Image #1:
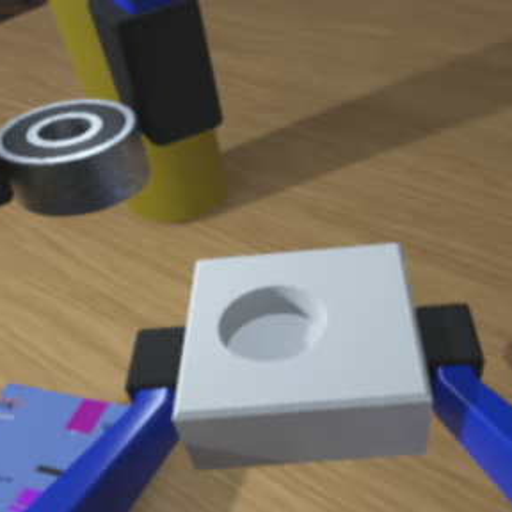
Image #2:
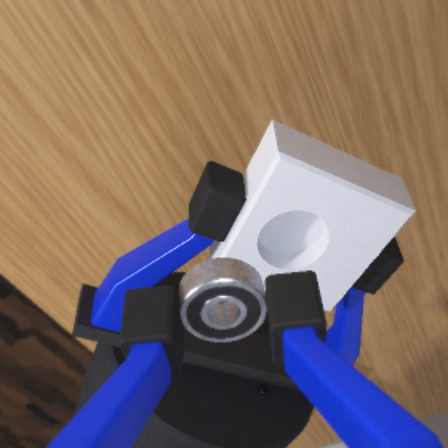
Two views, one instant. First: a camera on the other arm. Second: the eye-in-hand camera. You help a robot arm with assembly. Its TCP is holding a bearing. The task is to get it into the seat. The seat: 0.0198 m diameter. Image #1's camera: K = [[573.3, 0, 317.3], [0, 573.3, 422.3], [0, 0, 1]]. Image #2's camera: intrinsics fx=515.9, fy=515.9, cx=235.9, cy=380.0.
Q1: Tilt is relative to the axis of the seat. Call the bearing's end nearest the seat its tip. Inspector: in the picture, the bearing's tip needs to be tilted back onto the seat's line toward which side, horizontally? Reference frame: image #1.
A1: Right

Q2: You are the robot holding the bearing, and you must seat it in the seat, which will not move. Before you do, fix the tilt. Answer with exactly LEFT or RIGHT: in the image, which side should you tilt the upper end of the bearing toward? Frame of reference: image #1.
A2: LEFT

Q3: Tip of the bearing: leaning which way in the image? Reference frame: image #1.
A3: Left

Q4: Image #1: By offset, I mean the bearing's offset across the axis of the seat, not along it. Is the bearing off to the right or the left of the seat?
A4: It's off to the left.
